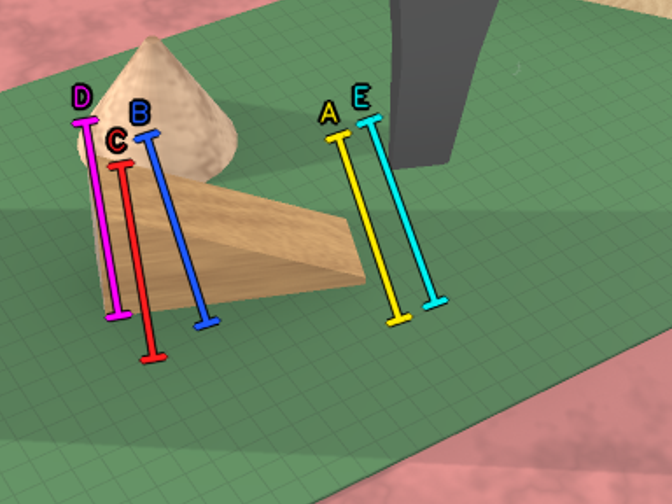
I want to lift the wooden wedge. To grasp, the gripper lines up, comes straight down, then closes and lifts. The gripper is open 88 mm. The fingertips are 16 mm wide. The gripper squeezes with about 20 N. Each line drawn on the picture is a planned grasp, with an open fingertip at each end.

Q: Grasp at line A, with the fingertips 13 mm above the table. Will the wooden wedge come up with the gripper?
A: No.
